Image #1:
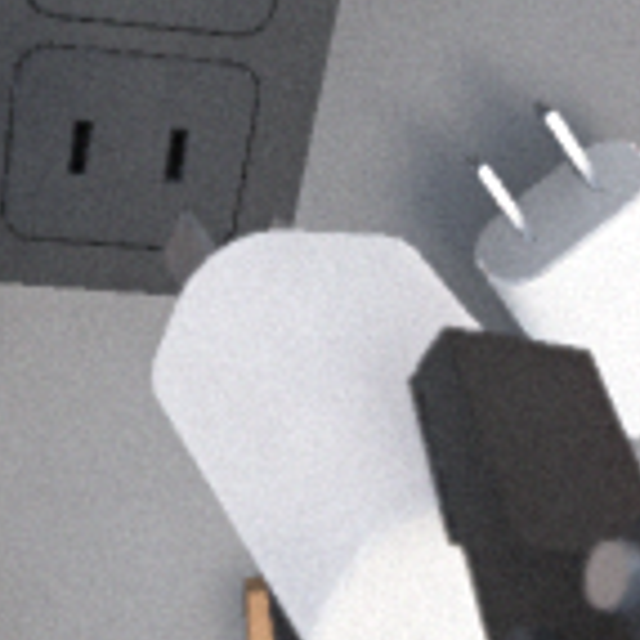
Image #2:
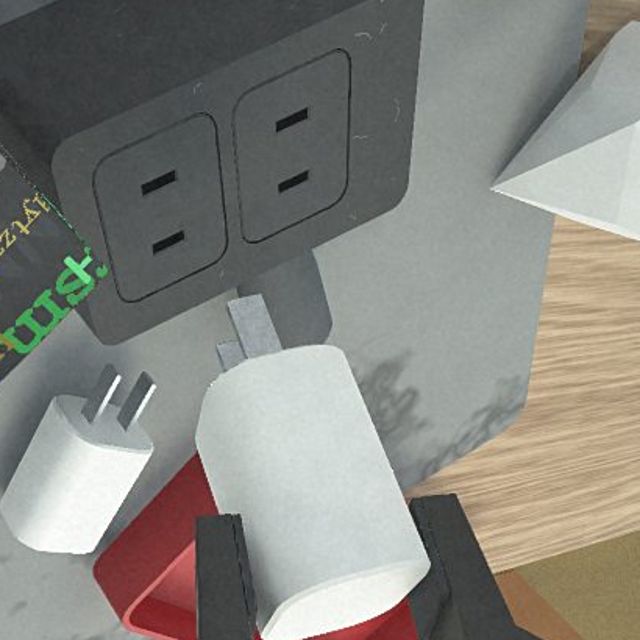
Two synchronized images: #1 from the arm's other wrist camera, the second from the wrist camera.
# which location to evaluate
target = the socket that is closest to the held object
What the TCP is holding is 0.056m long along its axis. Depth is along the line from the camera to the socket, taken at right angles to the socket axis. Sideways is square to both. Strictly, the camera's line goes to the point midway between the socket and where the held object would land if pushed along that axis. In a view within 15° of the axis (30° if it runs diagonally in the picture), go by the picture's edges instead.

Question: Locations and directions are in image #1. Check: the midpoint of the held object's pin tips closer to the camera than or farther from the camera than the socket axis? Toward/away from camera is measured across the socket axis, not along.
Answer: Farther
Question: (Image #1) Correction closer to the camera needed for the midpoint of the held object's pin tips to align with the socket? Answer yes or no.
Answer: Yes
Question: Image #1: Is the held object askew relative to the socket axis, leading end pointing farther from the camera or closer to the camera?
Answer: Closer
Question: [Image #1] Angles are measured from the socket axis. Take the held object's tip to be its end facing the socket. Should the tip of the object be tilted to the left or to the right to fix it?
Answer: The tip should be tilted to the right.
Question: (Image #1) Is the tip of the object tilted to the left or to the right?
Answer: The tip is tilted to the left.
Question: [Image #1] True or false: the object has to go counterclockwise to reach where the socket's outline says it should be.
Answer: True.
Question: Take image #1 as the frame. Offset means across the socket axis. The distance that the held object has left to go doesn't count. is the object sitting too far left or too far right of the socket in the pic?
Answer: too far right
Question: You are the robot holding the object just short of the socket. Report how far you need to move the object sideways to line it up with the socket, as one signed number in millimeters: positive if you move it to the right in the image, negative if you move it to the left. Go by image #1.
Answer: -6 mm
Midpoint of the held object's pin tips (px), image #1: [222, 236]
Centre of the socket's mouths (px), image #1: [128, 153]
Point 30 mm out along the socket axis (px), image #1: [165, 237]
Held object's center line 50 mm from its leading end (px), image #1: [436, 537]
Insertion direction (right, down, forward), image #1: [-0.12, -0.55, 0.83]
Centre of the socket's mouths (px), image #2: [164, 214]
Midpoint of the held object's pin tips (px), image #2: [236, 321]
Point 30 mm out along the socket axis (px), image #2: [246, 295]
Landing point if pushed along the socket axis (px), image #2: [167, 248]
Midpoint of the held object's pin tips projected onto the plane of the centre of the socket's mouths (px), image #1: [183, 162]
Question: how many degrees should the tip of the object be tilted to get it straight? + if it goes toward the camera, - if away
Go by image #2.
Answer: -8°
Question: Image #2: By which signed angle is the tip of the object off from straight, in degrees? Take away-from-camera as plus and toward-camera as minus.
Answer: -8°
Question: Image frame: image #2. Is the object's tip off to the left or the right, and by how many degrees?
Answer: The right, 19°
